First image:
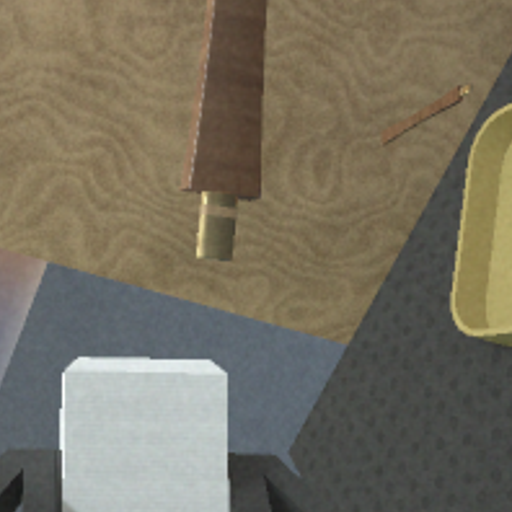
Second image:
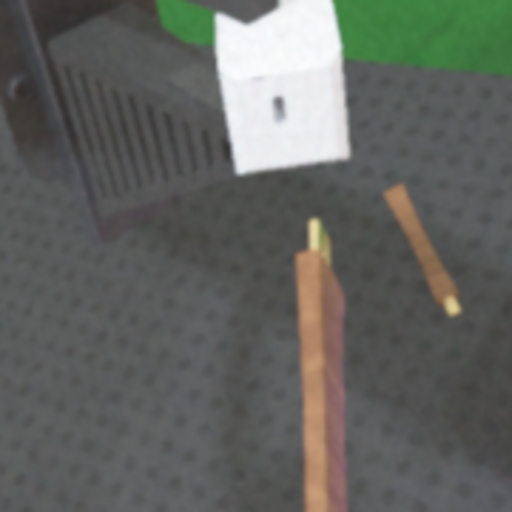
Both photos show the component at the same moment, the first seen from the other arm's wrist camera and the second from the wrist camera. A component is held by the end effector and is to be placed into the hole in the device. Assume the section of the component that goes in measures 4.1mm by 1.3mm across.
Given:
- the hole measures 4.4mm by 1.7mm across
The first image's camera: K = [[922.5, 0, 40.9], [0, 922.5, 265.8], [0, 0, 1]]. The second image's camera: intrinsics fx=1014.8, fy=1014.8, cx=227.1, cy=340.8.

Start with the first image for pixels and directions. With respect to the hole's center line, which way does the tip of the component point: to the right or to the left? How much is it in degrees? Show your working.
Tip at (214, 259)
20 mm back along its center line: (230, 80)
If it were straight, that would be at (212, 84)
The difference has a component of 16.8 px to the right
At about 9.1 px/mm, that's 16.8 / 9.1 = 1.8 mm
Its rear end leans asin(1.8 / 20) = 5° that way, so its tip points to the left
Answer: Left, 5°
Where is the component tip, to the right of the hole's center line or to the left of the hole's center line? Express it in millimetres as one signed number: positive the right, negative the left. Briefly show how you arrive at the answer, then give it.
Tip at (214, 259), hole at (125, 361)
Gap along the axis ≈ 11.5 mm
Pushed straight in, it lands at (215, 364)
Its miss has a component of 89.5 px to the right
Scale that way ≈ 9.56 px/mm
Offset = 89.5 / 9.56 = 9.4 mm
Answer: +9.4
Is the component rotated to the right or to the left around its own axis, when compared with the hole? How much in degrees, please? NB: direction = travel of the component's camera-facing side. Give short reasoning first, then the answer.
Across its tip, its midline runs from (197, 257) to (231, 261)
Matched to the hole, that would run from (195, 257) to (233, 261)
So it's rolled about 15° to the right
Answer: Right, 15°
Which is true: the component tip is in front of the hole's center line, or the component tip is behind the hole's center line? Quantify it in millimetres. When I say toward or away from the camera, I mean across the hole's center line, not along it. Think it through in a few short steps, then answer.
The first image: tip at (214, 259), hole at (125, 361)
The second image: tip at (319, 231), hole at (279, 110)
Let g be the gap along the axis, d the offset away from the first image's camera, and s the offset to the right in the first image
s ≈ 9.4 mm
In the first image it looks 11.2 mm out along the axis: 1.0 g - 0.06 d = 11.2
In the second image it looks 3.1 mm across the axis (right is positive): 0.99 d - 0.12 s = 3.1
Solving: g = 11.5 mm, d = 4.3 mm
Answer: Behind, 4.3 mm
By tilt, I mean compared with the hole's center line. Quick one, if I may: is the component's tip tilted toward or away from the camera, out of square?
Away
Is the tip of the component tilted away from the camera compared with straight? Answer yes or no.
yes
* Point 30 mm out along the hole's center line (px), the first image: (127, 86)
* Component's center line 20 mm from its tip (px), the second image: (322, 363)
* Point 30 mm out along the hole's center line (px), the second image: (298, 277)
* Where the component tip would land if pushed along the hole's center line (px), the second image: (310, 173)
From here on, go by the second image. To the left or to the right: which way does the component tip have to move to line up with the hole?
Left
